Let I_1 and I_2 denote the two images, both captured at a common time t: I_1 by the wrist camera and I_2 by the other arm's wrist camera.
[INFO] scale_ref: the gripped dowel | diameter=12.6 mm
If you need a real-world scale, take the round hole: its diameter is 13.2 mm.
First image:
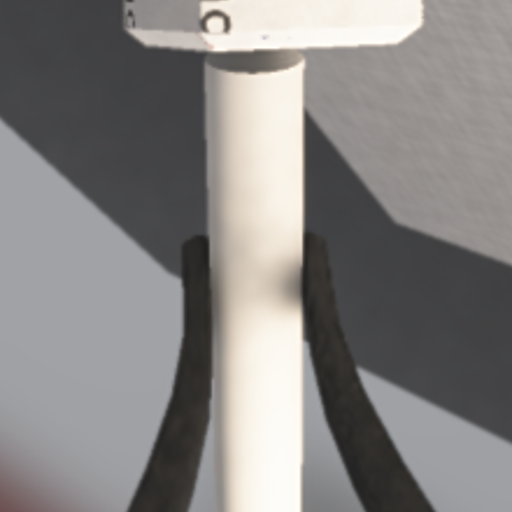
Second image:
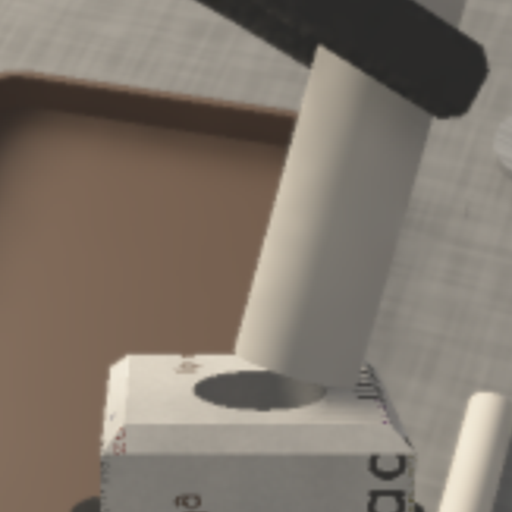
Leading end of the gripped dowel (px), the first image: (253, 57)
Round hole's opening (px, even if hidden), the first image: (254, 44)
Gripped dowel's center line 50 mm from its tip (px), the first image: (256, 389)
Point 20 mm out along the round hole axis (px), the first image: (258, 203)
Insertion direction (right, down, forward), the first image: [-0.03, -1.00, -0.06]
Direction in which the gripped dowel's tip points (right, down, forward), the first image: [-0.03, -0.94, -0.33]
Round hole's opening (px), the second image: (259, 389)
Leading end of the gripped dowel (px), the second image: (295, 367)
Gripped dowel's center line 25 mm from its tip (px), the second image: (363, 124)
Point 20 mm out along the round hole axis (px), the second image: (262, 190)
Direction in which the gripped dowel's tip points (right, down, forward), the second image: [-0.26, 0.96, 0.13]
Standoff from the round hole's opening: 1.9 mm
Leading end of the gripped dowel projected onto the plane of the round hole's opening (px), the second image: (295, 385)
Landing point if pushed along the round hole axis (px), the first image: (253, 42)
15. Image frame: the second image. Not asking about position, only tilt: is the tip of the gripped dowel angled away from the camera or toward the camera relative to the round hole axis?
Toward
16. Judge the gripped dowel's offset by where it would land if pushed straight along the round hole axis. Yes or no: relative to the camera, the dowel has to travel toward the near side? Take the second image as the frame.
Yes
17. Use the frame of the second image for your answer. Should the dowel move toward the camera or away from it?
toward
